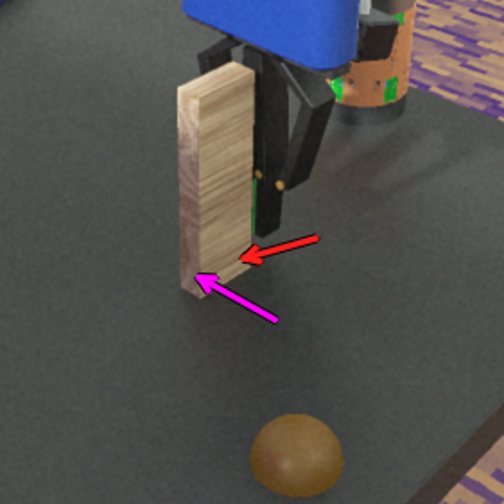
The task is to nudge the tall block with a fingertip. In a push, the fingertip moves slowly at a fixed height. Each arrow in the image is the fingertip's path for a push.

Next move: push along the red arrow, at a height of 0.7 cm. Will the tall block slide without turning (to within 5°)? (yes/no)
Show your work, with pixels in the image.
The push goes from (316, 238) to (244, 258).
In the image, it goes mostly left.
The center of mass is at (216, 183). Projected to the push's height, it's at (215, 266).
The push's line passes through the center of mass.
Pushing left, through the center of mass, slides it with almost no turn.
Answer: yes
